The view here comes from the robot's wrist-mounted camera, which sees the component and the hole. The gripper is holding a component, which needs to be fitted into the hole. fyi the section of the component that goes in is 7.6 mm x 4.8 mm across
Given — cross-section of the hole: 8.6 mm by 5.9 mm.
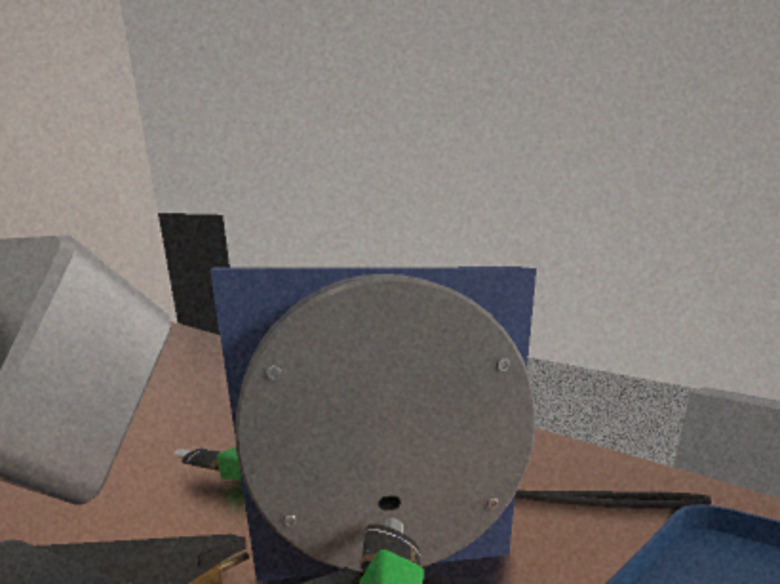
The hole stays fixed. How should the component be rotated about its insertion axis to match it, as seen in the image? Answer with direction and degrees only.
counterclockwise 29.0 degrees
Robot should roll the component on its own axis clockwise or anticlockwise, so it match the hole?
anticlockwise
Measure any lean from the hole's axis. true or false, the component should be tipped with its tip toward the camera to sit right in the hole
true
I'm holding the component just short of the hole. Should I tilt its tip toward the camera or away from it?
Toward the camera.
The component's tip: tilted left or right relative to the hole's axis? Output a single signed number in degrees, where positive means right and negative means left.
10.5
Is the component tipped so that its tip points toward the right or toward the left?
Its tip points toward the right.
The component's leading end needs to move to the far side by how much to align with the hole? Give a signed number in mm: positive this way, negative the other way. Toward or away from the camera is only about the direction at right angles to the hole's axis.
-4
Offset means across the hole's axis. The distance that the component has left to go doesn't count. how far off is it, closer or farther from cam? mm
farther, 4 mm
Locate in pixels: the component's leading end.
(393, 522)
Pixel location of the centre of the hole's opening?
(389, 503)
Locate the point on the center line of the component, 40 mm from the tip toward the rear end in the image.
(391, 576)
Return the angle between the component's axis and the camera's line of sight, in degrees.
25.5°
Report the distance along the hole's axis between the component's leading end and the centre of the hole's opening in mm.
9 mm
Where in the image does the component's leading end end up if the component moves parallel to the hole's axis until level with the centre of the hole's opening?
(389, 512)
